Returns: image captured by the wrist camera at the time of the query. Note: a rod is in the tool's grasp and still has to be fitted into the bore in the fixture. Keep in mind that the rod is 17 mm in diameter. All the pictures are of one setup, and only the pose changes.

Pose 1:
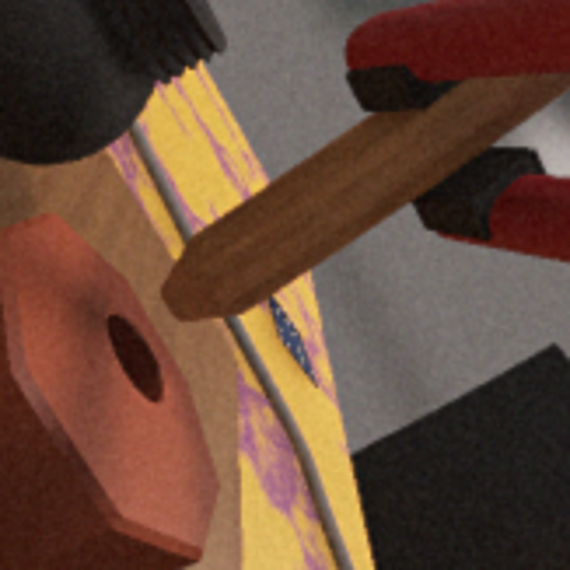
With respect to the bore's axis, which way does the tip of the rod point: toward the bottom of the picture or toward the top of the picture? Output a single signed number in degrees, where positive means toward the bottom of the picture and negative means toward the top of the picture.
+5
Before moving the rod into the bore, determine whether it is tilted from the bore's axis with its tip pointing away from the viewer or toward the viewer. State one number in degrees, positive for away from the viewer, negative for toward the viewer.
0
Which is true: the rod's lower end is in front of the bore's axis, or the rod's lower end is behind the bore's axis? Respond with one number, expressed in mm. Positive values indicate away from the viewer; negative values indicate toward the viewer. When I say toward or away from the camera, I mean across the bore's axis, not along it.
+3

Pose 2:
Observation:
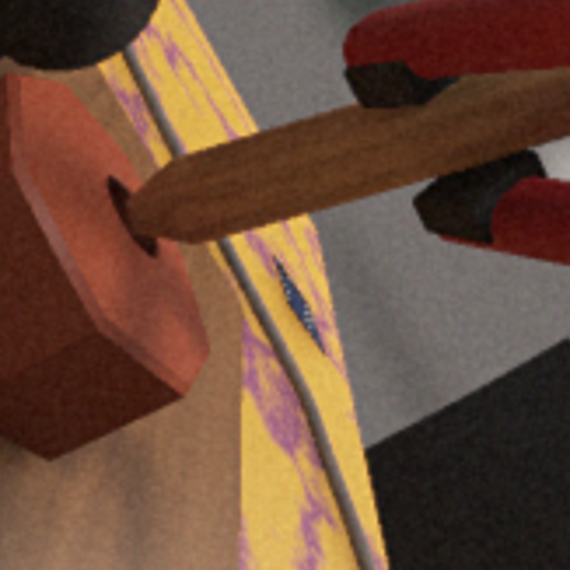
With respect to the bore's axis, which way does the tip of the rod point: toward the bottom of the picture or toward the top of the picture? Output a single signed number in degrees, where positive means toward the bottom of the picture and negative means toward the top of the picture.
-12
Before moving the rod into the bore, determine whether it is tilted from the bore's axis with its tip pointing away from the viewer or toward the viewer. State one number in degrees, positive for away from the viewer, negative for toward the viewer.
+6

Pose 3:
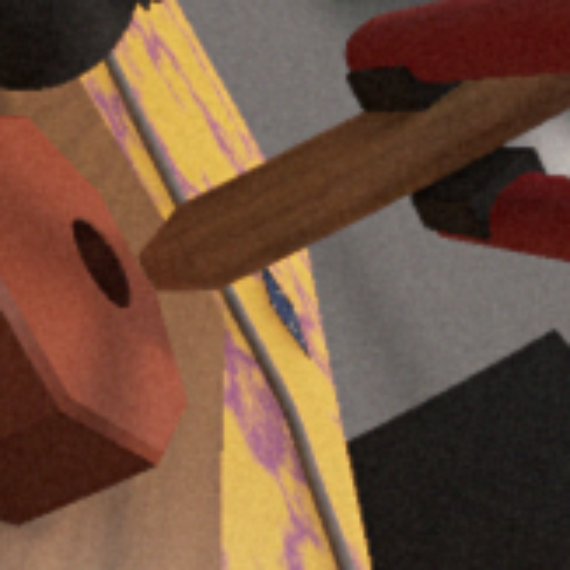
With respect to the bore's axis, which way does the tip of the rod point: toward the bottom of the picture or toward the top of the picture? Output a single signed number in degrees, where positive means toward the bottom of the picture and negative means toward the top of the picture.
-2
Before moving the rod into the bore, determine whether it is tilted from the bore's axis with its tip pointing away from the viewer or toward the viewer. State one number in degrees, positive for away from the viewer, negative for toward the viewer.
-3
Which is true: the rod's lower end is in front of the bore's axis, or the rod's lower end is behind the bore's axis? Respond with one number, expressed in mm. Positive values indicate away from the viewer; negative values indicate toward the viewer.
+2

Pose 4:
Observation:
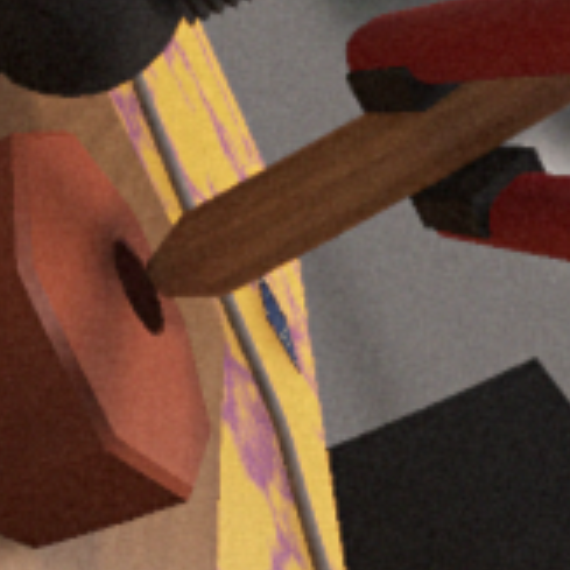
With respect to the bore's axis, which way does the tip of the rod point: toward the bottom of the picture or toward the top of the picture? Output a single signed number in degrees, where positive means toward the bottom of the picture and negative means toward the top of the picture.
+5
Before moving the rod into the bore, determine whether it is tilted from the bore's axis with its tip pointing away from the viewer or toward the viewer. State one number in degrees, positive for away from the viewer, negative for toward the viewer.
+1
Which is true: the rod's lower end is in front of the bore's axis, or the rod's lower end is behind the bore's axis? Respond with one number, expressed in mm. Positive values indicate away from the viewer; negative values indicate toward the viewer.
+7

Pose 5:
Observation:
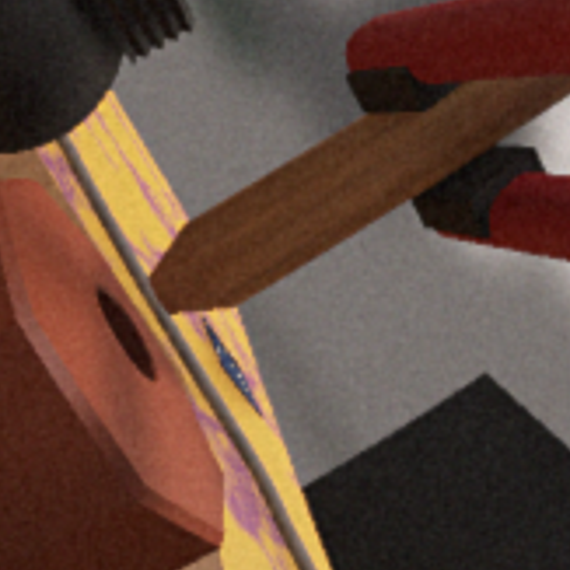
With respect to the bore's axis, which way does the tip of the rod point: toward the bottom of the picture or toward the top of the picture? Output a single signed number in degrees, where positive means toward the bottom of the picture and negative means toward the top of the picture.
0
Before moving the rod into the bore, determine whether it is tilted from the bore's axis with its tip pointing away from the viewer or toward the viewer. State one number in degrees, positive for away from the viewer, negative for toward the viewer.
0

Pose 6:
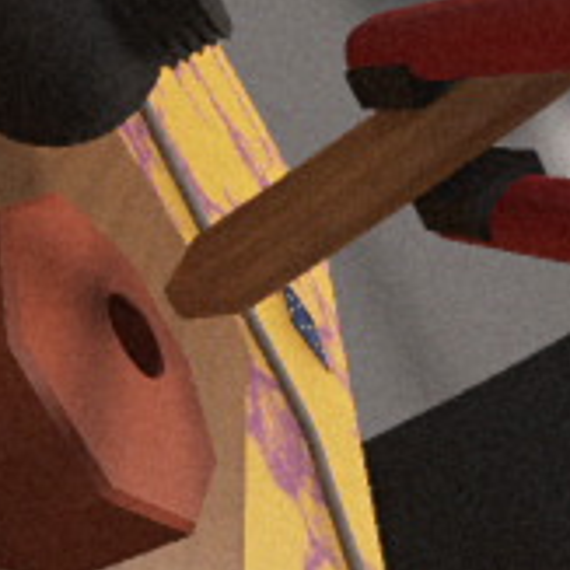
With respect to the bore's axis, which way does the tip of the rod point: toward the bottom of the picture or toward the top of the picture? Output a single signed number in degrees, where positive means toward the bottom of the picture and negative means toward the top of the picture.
+6
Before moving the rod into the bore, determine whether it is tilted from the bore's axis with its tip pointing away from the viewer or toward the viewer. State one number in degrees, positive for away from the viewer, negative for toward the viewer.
+2
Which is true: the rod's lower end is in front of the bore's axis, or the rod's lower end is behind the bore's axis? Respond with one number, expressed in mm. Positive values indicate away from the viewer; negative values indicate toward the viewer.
+4

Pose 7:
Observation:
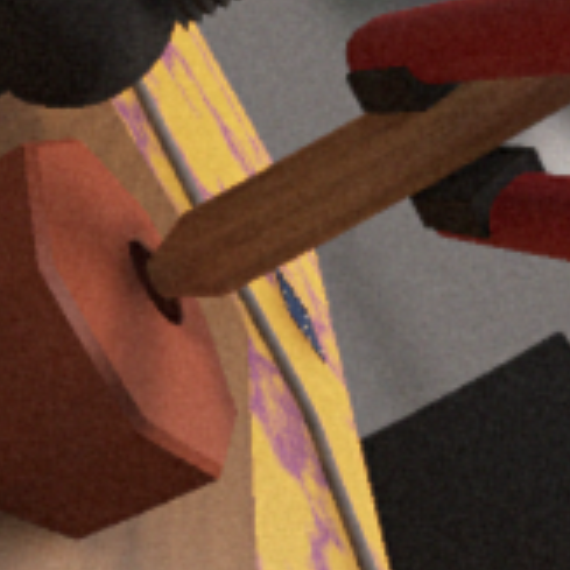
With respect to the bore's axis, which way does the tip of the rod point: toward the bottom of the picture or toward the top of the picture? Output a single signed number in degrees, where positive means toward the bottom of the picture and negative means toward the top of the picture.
0
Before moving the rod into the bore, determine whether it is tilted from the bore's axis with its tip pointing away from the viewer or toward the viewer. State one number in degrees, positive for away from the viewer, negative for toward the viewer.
0

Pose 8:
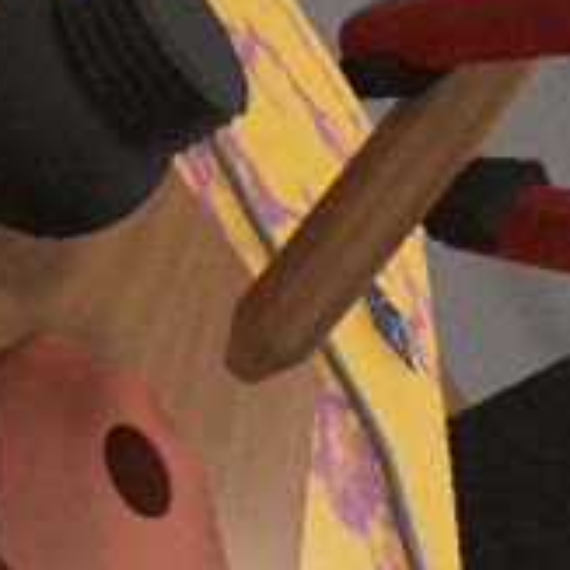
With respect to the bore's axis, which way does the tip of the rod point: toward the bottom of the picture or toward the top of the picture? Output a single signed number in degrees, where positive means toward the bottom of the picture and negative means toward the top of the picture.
+23
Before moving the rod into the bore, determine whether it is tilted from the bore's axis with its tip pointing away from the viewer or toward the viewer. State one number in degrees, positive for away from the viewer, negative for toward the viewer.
-4
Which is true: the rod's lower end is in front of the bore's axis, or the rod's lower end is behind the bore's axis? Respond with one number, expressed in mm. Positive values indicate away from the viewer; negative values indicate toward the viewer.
+15
